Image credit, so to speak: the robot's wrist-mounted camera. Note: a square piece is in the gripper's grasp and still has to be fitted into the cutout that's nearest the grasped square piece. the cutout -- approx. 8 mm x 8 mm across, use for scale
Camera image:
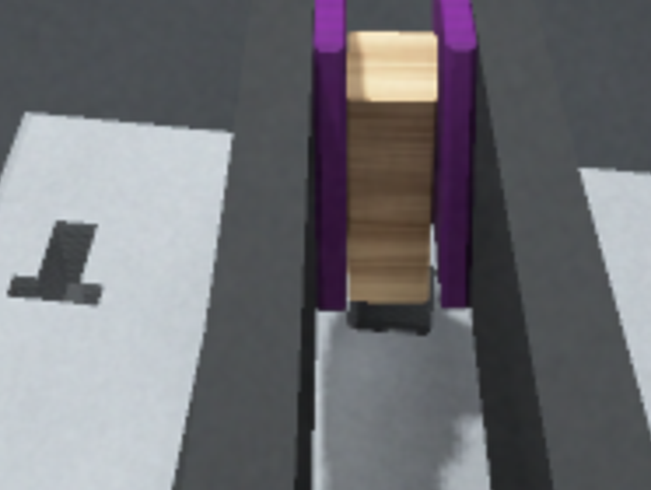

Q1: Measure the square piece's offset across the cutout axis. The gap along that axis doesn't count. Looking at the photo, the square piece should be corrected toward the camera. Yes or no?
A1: No

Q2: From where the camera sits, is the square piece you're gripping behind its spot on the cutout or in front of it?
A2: In front

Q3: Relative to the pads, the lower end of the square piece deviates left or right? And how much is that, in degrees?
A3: 0°

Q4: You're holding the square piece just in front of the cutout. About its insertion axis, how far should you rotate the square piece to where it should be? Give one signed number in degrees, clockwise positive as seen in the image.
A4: +6°

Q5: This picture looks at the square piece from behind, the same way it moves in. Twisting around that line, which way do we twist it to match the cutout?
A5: Clockwise.

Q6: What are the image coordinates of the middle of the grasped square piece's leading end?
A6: (388, 267)

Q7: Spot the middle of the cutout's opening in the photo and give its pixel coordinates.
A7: (392, 295)

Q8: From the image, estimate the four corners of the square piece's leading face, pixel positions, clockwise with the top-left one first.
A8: (349, 233), (427, 234), (428, 302), (347, 301)

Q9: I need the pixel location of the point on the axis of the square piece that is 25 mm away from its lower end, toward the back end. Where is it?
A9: (391, 80)

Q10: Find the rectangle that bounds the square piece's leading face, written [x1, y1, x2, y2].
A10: [347, 233, 428, 302]

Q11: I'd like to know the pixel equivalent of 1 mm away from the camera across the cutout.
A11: 9.2

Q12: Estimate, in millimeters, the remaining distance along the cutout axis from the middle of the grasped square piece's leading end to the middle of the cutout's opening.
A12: 10 mm

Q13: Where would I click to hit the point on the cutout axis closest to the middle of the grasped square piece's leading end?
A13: (393, 230)

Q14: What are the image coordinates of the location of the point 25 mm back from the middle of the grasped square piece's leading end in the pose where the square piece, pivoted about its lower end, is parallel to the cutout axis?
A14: (391, 81)
